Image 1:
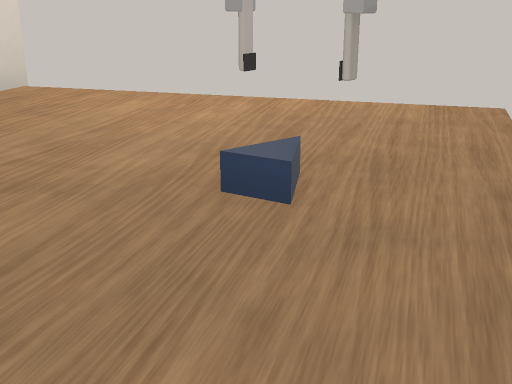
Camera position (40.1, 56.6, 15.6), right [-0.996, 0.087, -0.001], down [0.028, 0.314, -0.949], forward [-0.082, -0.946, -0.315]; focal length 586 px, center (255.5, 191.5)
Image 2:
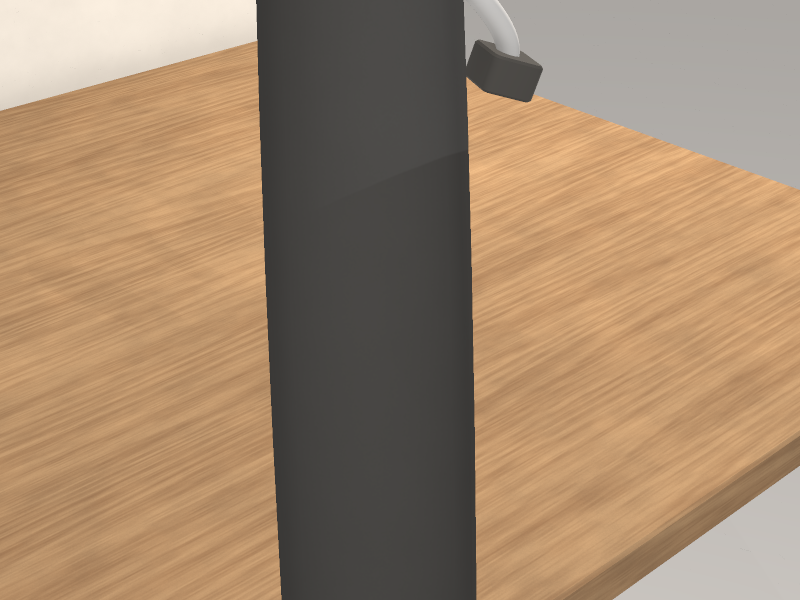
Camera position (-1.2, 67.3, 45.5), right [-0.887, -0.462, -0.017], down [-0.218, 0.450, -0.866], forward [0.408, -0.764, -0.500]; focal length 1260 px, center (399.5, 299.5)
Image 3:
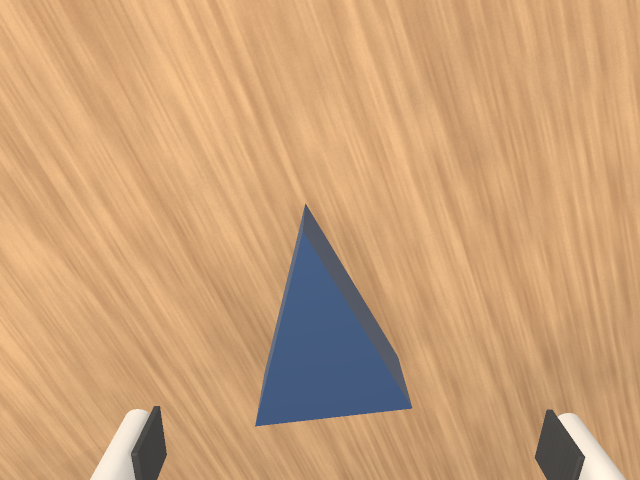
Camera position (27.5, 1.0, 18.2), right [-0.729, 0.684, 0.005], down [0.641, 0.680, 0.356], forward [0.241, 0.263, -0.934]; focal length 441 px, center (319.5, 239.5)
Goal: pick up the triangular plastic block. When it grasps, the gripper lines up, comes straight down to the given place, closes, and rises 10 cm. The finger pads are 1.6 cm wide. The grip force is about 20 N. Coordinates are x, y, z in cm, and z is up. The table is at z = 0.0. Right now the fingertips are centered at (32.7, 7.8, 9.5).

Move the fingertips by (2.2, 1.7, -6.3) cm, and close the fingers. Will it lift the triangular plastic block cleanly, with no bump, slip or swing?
Yes

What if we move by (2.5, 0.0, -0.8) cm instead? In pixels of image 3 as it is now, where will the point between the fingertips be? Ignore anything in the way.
(283, 457)
